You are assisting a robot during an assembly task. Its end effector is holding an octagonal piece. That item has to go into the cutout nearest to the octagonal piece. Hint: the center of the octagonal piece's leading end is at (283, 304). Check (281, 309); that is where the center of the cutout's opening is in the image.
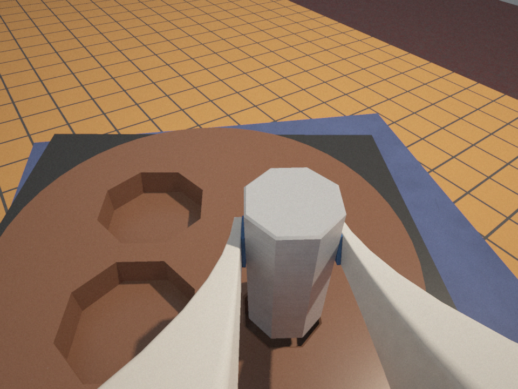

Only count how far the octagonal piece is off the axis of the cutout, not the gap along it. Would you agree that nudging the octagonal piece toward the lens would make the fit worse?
No
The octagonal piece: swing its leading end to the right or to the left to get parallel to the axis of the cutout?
Left
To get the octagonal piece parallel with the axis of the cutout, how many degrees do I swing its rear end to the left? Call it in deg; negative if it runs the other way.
-3
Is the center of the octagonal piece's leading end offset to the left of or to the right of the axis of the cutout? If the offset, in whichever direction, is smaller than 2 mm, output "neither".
neither
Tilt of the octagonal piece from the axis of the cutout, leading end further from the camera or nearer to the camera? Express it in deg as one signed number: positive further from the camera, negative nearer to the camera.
+1
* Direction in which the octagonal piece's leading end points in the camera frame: [0.00, 0.71, 0.71]
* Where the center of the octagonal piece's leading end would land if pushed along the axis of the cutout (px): (283, 306)
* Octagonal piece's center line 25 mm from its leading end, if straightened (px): (289, 272)
